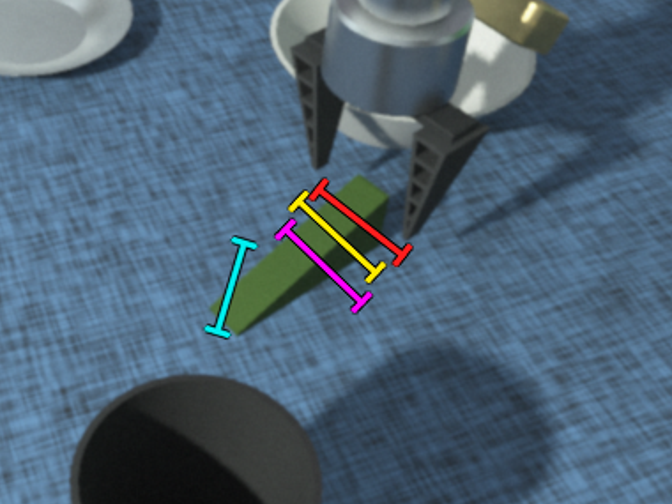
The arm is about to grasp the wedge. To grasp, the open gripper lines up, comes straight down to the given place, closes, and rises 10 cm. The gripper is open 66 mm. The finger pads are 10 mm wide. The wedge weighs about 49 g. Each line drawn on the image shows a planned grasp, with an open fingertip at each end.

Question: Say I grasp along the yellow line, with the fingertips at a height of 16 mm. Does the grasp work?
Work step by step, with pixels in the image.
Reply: Open fingertips: (298, 201) and (375, 272)
Way in: clear.
The fingers overlap it by 18 mm from their tips.
Width at the pads: 24 mm
Once gripped, the pads press on it head-on.
Weight: about 49 g
Center of mass: (319, 248), 12 mm horizontally from the middle of where it's gripped
The pads can hold that.
Answer: Yes.
